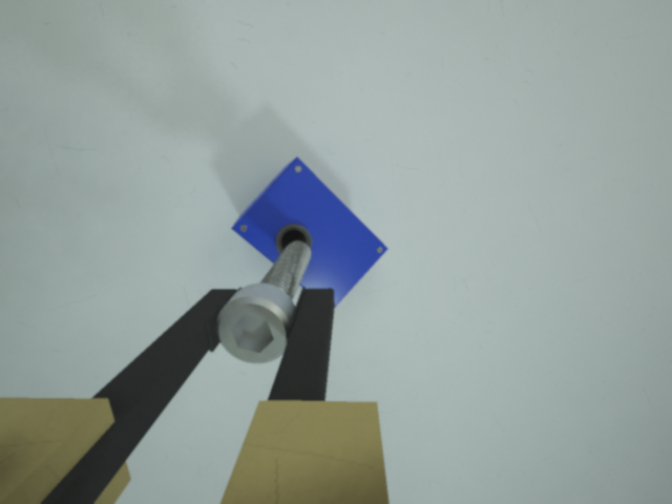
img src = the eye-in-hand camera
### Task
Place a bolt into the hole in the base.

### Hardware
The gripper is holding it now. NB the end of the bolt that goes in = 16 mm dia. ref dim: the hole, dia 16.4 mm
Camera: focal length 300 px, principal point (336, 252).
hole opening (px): (294, 242)
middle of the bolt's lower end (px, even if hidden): (298, 252)
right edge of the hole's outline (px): (307, 242)
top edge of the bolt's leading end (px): (297, 241)
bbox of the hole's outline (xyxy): [281, 229, 307, 255]
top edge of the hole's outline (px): (293, 229)
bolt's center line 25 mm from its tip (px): (290, 266)
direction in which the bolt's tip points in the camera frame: [0.04, -0.28, 0.96]
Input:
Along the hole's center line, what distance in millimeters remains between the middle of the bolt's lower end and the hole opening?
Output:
Unclear from nearly end-on: roughly 0 to 17 mm. A look from the side would help.
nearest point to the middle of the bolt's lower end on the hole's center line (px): (295, 245)
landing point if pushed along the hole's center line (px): (296, 250)
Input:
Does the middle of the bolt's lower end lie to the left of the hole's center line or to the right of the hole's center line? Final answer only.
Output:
right
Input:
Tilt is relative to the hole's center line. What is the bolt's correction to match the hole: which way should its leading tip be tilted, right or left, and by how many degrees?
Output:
Left, 16 degrees
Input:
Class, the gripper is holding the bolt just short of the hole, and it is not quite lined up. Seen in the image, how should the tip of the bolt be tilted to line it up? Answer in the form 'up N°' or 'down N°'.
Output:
down 4°
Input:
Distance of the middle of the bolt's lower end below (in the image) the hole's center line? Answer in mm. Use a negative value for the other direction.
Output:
5
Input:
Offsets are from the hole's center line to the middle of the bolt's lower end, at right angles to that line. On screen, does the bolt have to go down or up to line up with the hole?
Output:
Up
